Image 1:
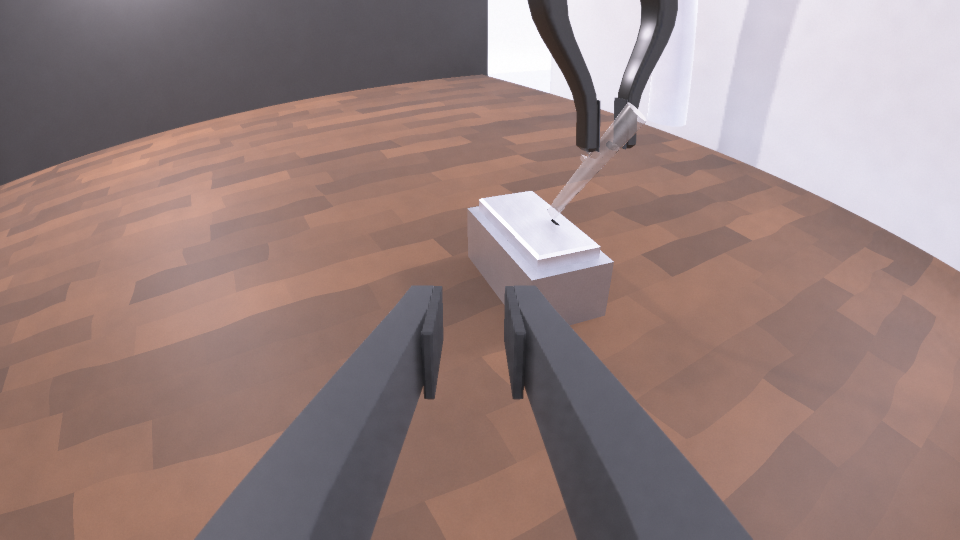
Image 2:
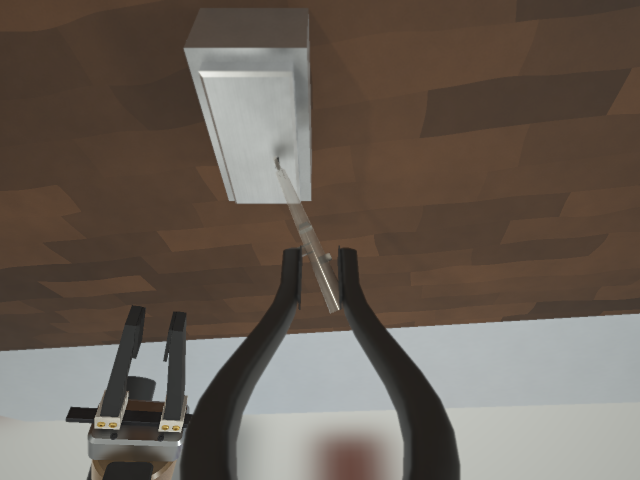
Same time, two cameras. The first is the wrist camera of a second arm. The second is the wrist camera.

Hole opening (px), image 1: [554, 222]
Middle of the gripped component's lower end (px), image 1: [550, 214]
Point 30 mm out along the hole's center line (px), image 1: [558, 167]
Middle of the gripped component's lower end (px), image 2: [275, 160]
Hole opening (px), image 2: [277, 163]
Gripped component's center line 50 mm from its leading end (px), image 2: [320, 263]
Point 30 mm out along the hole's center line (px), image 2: [272, 214]
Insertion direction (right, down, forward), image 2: [0.00, -0.81, 0.58]
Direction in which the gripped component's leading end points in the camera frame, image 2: [-0.40, -0.90, 0.19]
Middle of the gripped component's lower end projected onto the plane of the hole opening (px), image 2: [275, 155]
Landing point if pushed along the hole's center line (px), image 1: [549, 218]
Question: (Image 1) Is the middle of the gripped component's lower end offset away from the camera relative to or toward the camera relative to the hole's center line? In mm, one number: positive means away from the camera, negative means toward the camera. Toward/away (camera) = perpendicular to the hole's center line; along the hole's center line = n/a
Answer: +4
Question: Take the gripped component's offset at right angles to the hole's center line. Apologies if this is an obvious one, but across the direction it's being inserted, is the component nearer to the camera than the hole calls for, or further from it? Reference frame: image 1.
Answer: further
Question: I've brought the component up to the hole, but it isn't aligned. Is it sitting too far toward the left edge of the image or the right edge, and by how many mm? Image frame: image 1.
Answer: The left edge, 3 mm
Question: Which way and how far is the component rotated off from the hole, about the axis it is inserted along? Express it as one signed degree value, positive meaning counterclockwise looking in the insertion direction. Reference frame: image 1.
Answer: +7°
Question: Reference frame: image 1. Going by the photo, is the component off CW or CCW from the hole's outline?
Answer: It's off 7° CCW.
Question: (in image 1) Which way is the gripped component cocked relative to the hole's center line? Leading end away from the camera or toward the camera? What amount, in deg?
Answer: Away, 8°
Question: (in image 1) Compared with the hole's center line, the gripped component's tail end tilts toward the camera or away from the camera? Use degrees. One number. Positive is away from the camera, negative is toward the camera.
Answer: -8
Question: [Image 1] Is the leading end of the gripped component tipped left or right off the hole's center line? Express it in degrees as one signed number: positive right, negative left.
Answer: -32
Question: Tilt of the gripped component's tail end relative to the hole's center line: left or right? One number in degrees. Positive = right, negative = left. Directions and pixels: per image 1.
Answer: +32
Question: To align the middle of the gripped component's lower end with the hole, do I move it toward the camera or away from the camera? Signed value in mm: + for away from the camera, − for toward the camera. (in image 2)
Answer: +5
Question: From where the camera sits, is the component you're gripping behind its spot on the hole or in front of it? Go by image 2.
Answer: In front
